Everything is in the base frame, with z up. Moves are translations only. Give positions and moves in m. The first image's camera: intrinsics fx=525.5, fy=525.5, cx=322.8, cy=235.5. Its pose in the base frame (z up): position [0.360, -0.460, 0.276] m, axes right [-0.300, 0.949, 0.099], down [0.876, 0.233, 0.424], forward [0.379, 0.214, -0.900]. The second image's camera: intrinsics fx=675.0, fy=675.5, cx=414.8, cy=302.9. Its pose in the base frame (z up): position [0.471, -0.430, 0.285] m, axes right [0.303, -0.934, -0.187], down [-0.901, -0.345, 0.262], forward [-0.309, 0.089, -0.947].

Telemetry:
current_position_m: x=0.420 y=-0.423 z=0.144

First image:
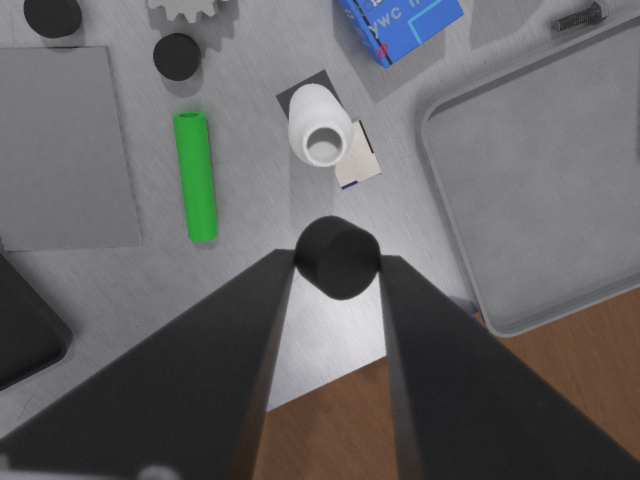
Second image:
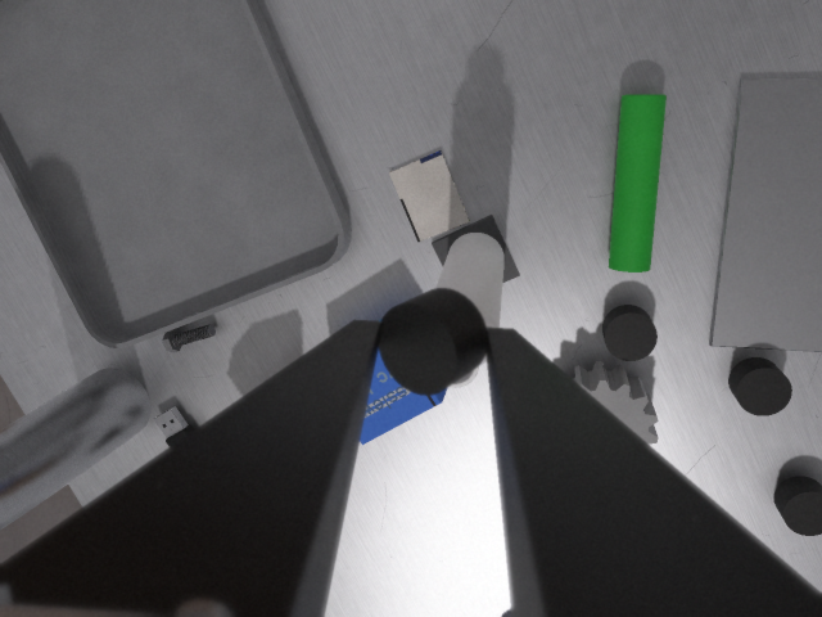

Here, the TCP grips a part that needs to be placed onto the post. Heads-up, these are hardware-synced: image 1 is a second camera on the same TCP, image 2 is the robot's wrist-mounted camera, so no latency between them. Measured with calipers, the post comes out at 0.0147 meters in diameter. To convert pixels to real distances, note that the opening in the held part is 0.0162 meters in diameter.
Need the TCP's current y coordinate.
-0.423
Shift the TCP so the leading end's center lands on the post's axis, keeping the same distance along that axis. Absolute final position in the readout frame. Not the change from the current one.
x=0.397 y=-0.428 z=0.142
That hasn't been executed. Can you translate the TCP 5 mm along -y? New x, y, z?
x=0.420 y=-0.428 z=0.144
